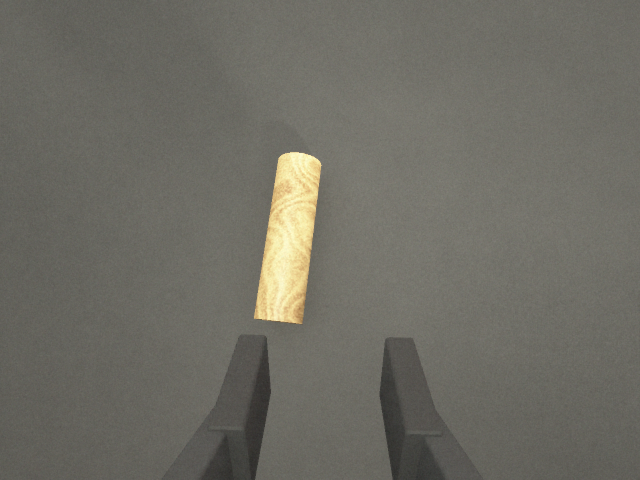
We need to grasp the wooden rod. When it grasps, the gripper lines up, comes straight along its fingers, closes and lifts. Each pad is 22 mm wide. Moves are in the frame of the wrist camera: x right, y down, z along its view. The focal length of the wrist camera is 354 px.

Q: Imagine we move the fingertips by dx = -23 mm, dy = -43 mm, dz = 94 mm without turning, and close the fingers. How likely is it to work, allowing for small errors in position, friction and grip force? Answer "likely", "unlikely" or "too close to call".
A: unlikely

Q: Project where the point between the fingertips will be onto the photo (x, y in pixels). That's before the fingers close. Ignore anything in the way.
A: (283, 235)
